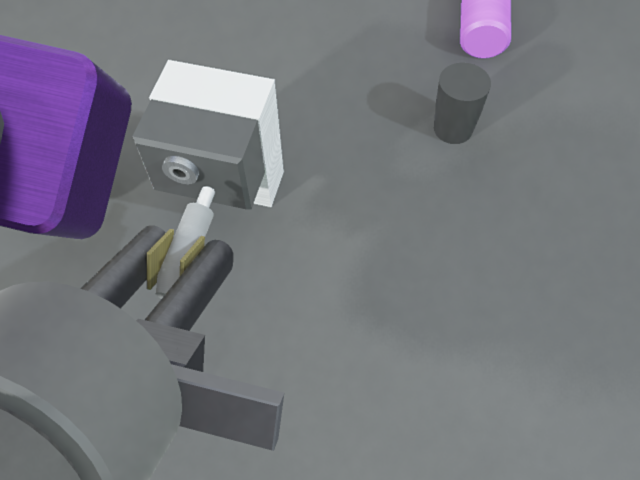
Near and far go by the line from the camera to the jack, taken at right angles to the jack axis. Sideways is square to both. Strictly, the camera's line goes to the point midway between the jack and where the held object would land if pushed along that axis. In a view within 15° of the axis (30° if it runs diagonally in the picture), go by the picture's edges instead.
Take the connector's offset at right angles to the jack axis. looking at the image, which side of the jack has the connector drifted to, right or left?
right
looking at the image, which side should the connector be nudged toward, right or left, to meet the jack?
left
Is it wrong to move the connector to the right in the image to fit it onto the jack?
Yes
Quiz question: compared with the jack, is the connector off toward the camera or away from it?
Toward it
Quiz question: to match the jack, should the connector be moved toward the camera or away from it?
Away from it
